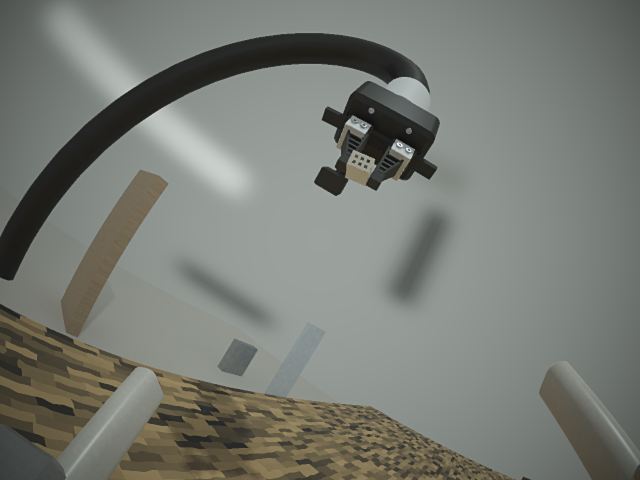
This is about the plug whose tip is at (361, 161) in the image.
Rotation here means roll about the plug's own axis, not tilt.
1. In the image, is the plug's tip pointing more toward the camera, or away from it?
toward
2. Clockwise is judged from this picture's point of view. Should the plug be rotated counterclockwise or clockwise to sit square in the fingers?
clockwise
